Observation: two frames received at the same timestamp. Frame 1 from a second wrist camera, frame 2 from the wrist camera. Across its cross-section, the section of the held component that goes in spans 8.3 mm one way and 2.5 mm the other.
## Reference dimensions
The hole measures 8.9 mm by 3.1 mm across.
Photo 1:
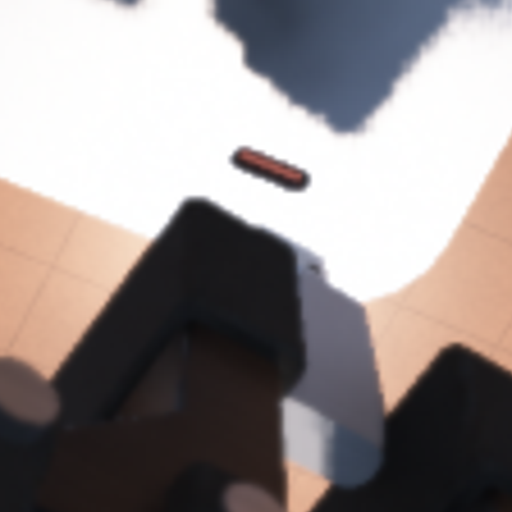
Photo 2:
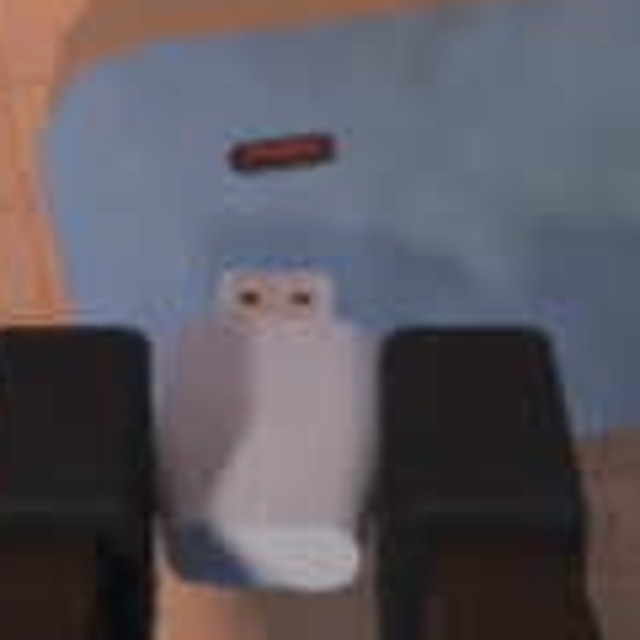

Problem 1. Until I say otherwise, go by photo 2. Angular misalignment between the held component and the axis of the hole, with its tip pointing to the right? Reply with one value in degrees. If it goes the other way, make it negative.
2

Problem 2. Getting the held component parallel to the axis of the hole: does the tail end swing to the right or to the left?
Right

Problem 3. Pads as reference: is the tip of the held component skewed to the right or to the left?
Right

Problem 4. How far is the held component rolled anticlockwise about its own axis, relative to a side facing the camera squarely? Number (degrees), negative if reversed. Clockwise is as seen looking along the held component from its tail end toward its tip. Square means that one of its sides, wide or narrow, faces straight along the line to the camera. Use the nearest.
3

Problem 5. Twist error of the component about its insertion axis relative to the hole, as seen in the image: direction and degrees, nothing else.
clockwise 8°
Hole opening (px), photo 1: (270, 169)
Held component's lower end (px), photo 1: (286, 248)
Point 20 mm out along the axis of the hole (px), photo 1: (279, 278)
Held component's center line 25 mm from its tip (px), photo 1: (310, 432)
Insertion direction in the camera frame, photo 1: [-0.01, -0.33, 0.95]
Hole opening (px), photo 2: (282, 154)
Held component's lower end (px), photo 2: (277, 284)
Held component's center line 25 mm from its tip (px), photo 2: (262, 543)
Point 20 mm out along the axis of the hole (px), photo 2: (284, 317)
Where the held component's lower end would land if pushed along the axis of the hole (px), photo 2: (276, 161)
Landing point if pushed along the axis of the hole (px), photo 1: (279, 166)
